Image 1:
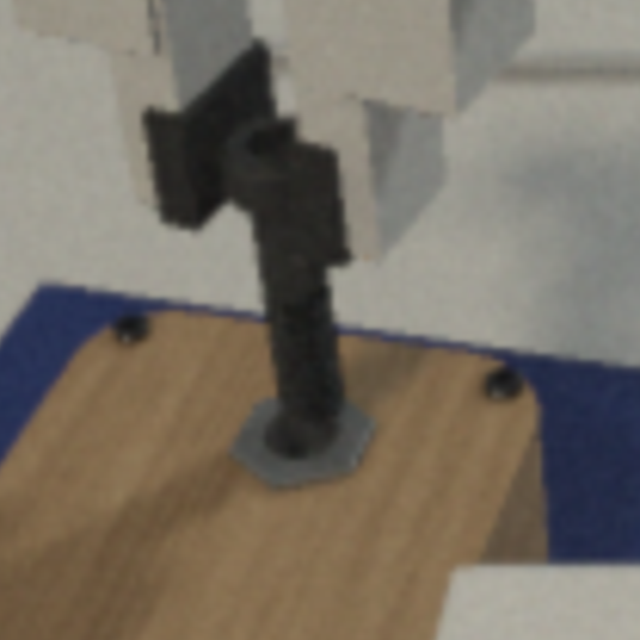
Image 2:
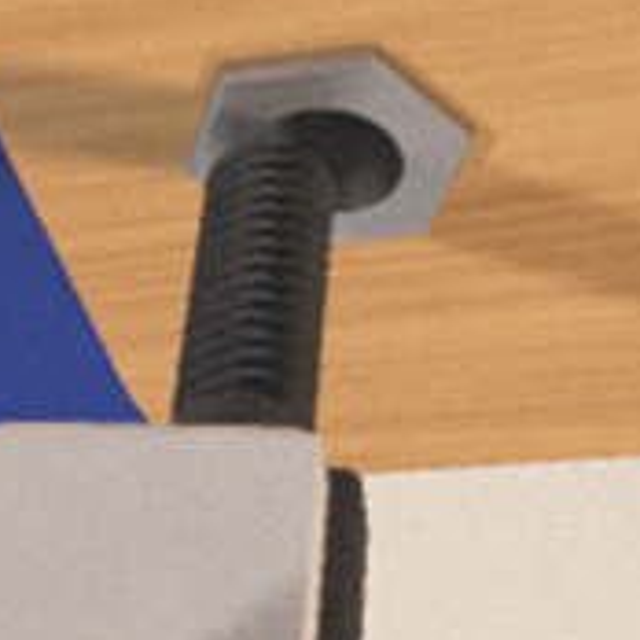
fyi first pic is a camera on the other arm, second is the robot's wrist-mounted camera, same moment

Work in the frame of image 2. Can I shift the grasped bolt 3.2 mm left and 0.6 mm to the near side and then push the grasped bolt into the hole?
Not yet. That move goes the wrong way. Move the grasped bolt 3.2 mm right and 0.6 mm to the near side. Then push it straight in.
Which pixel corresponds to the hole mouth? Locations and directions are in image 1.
(301, 432)
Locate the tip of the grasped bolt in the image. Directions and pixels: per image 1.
(313, 404)
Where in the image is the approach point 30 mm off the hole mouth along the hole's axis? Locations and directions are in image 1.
(269, 218)
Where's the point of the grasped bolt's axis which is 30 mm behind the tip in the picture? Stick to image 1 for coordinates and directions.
(281, 189)
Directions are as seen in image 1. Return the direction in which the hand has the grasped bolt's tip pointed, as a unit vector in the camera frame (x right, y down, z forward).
[-0.01, 0.79, 0.62]
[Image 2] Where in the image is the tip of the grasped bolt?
(271, 184)
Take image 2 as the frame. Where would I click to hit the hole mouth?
(327, 162)
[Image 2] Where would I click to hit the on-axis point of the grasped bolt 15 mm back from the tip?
(246, 390)
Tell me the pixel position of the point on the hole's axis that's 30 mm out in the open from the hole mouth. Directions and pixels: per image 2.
(285, 615)
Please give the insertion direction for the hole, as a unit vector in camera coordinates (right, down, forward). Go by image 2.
[0.12, -0.70, 0.71]
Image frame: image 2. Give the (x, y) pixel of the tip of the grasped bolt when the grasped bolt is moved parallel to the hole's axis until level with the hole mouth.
(273, 163)
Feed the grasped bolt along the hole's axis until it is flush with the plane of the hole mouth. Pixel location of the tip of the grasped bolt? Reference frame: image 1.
(314, 415)
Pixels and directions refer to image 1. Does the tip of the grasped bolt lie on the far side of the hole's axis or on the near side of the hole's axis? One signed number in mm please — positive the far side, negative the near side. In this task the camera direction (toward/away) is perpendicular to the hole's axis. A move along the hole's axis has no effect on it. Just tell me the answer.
2.7
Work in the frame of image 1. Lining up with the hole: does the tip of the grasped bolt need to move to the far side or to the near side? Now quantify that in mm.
Near side, 2.7 mm
